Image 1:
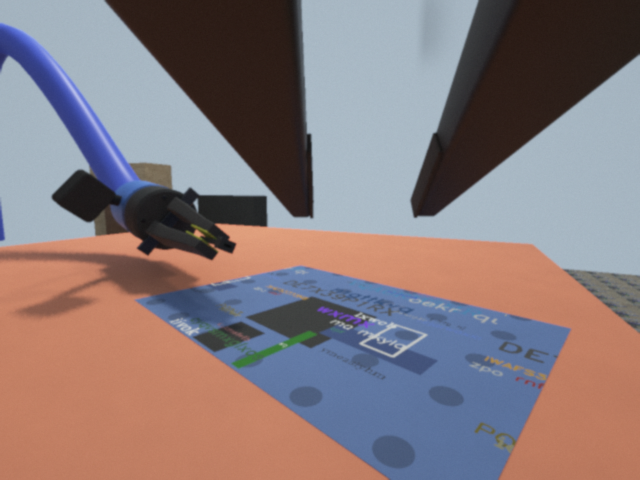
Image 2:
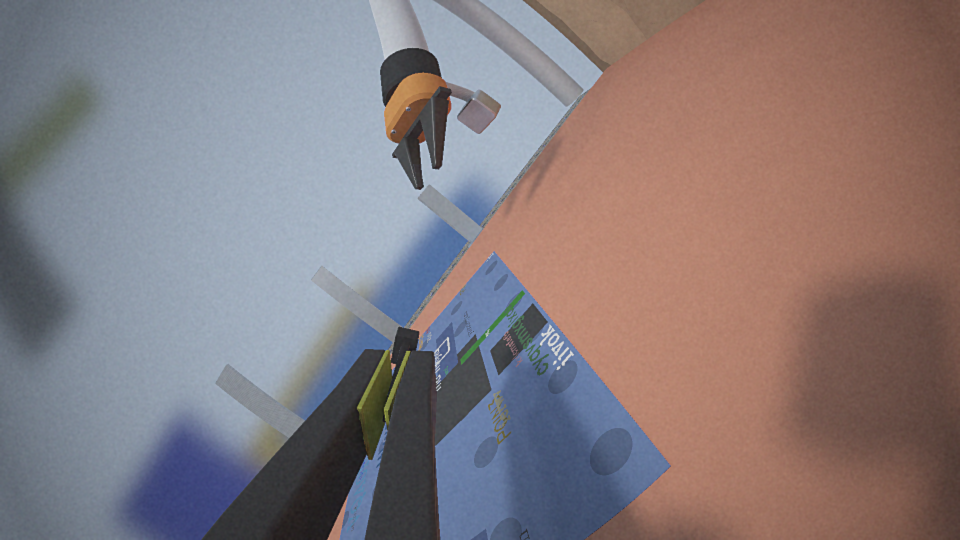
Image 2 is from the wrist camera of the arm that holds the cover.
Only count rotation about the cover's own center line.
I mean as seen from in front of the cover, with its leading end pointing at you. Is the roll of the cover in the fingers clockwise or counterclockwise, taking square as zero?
Counterclockwise
